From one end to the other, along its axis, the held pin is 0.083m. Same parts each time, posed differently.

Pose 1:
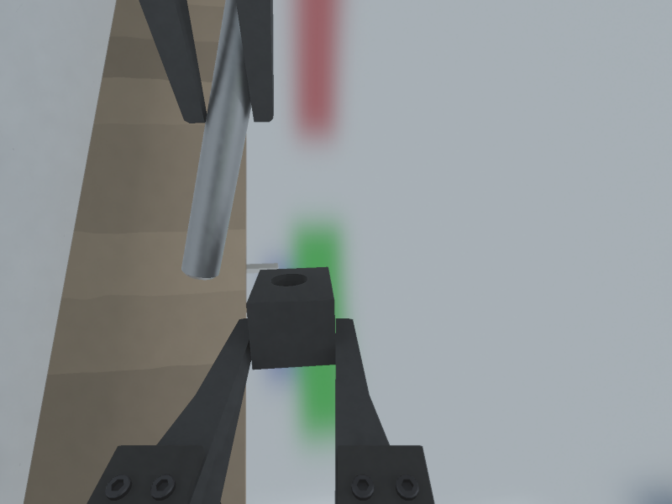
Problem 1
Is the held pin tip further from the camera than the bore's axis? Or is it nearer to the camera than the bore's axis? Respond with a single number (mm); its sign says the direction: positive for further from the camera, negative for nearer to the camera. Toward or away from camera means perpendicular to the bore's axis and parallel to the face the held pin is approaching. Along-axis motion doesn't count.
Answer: 10.3

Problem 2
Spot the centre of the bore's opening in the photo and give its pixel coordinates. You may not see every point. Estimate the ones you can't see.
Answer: (289, 279)

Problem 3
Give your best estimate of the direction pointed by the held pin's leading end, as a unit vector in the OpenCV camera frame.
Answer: [-0.26, 0.93, 0.25]

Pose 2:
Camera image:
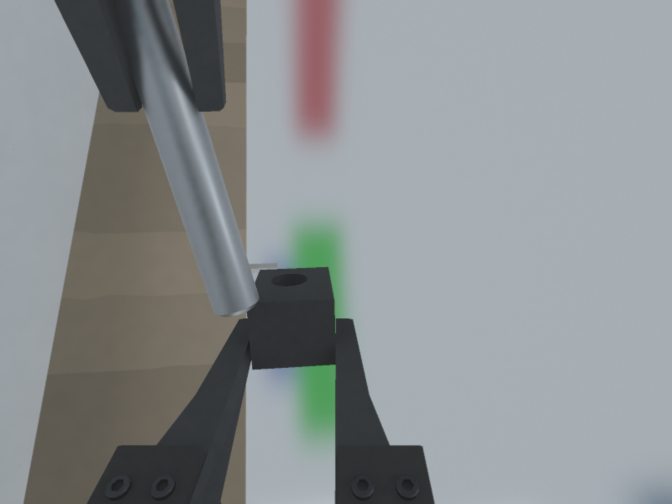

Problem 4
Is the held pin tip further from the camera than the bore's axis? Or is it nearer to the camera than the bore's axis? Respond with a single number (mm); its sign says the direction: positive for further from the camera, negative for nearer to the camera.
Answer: -22.2

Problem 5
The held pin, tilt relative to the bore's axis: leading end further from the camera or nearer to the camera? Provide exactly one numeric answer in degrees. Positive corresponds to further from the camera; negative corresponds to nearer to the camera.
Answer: -4

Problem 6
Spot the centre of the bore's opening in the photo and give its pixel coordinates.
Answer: (289, 279)

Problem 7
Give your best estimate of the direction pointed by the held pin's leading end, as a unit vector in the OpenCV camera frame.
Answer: [0.23, 0.94, 0.25]

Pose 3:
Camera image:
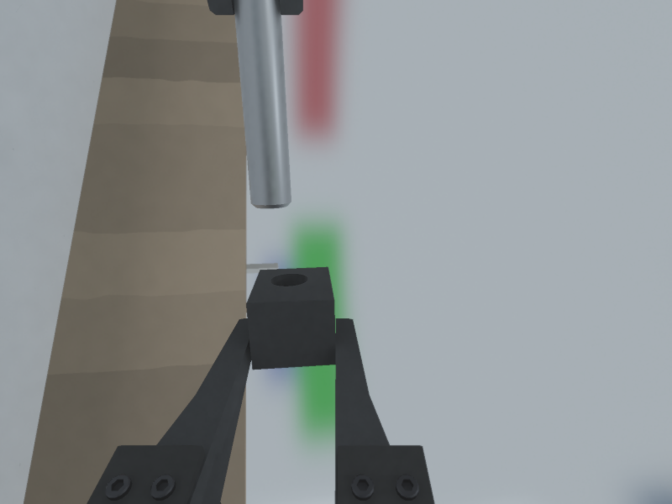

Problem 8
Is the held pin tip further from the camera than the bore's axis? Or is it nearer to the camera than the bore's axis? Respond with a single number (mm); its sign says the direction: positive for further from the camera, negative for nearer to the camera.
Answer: -3.5

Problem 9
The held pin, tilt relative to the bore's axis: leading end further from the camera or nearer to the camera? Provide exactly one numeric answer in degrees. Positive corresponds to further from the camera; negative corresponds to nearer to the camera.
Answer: 0

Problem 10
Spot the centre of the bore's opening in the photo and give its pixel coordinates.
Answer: (289, 279)

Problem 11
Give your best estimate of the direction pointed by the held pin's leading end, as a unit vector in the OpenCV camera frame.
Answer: [0.02, 0.96, 0.28]

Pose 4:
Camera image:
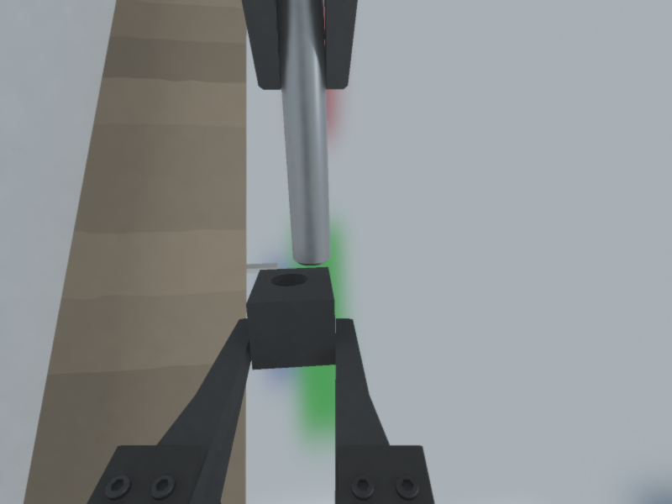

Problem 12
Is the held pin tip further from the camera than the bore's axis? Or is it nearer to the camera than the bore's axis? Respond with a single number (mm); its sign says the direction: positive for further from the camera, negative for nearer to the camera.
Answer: -2.2

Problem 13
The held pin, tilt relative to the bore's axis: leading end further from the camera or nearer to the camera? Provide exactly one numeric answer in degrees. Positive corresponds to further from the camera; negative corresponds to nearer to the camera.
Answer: 6

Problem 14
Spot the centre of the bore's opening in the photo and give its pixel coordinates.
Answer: (289, 279)

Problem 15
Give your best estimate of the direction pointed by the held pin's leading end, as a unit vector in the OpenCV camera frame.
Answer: [0.02, 0.93, 0.37]

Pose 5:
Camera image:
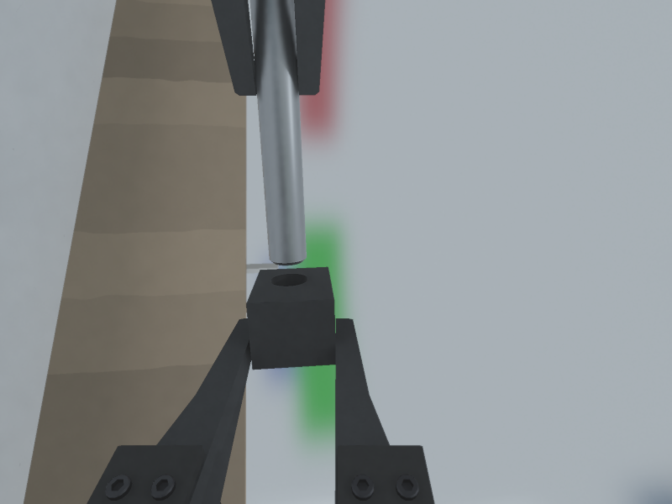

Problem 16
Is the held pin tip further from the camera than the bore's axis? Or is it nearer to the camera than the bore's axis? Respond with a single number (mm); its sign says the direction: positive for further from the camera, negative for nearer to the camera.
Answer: 0.0

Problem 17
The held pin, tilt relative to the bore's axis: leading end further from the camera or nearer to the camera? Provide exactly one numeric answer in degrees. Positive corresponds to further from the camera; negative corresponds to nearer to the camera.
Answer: 0

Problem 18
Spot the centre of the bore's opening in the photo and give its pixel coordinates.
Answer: (289, 279)

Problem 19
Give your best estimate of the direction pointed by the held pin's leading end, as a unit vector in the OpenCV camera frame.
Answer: [0.02, 0.96, 0.28]

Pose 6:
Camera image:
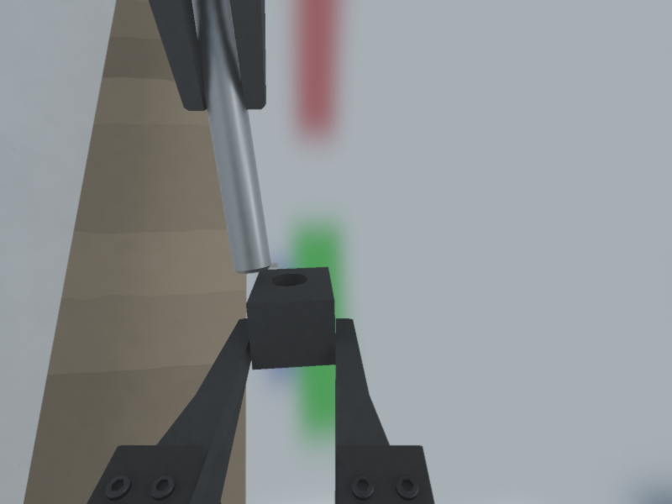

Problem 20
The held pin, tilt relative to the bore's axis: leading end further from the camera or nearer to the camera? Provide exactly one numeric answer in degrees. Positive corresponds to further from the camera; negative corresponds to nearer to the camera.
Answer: -9

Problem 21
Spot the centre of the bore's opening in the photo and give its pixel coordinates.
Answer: (289, 279)

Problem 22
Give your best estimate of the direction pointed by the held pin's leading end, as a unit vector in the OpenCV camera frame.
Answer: [0.12, 0.98, 0.14]
